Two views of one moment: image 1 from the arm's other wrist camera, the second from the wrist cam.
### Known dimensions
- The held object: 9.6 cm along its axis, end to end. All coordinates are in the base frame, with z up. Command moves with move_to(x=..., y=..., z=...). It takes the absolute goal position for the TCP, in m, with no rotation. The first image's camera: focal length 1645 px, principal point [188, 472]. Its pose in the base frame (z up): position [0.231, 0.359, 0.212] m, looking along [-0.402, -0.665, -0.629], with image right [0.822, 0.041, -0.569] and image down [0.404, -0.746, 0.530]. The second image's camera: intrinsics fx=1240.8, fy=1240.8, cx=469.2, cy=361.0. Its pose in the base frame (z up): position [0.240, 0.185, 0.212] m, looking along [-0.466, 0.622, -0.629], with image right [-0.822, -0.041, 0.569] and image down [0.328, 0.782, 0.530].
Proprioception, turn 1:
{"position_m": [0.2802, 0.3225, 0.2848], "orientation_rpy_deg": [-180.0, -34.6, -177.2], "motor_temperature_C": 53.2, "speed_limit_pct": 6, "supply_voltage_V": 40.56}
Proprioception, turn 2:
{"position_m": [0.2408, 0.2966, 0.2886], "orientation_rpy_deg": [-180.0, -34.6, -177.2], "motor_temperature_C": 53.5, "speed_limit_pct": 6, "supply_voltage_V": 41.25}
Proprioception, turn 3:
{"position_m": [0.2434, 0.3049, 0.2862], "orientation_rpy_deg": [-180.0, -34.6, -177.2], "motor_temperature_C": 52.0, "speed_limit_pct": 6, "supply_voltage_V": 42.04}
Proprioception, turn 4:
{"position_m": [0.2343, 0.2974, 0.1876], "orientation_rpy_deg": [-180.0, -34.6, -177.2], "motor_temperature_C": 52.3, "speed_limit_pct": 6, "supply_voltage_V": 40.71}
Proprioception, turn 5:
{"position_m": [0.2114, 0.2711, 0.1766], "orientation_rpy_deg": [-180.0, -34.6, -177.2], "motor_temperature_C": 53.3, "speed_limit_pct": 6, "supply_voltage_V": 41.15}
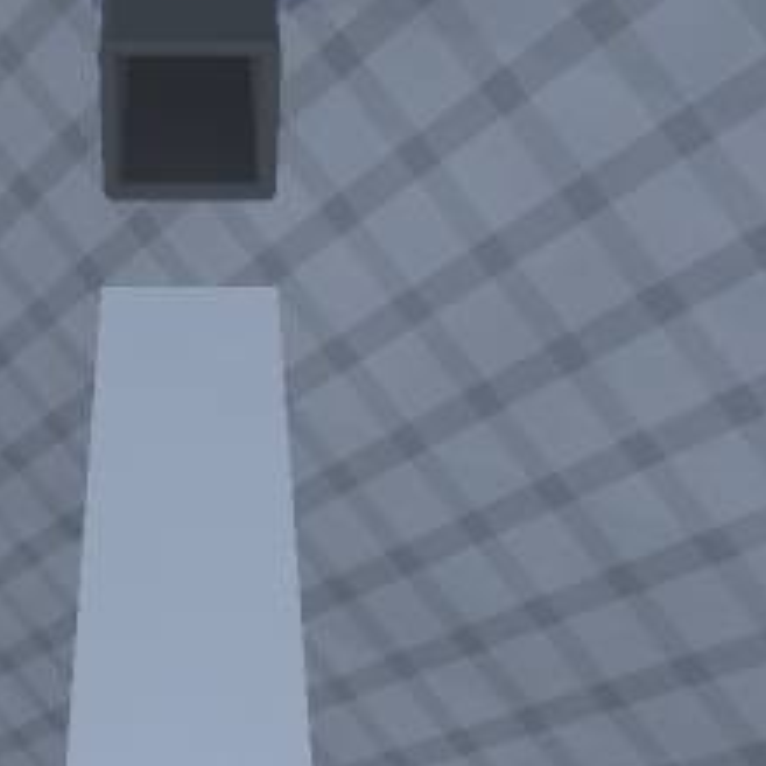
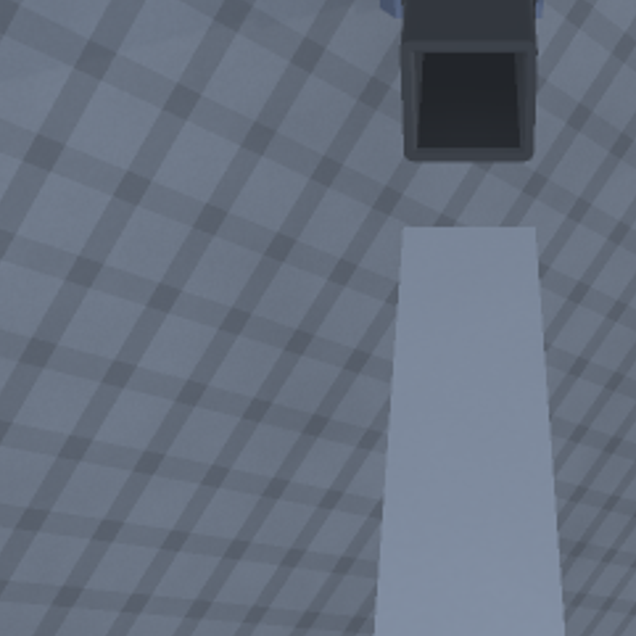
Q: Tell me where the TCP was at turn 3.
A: [0.2434, 0.3049, 0.2862]
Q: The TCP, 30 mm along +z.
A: move_to(x=0.2114, y=0.2711, z=0.2066)
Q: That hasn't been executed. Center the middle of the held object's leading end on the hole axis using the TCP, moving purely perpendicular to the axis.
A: move_to(x=0.2115, y=0.2711, z=0.1766)
